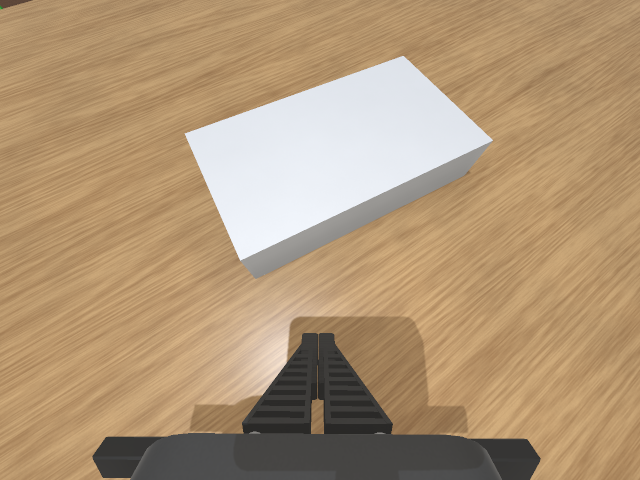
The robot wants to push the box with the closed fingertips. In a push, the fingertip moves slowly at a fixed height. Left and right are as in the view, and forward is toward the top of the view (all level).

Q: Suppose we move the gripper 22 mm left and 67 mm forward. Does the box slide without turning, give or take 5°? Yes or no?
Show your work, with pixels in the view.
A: The push goes from [318, 340] to [280, 214].
In the view, it goes mostly up.
The center of mass is at [336, 156].
The push's line passes left of the center of mass.
Pushing up, left of the center of mass, turns it clockwise.
Answer: No

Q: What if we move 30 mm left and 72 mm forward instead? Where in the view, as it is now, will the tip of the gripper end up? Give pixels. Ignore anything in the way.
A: [266, 208]

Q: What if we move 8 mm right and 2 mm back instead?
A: [334, 344]
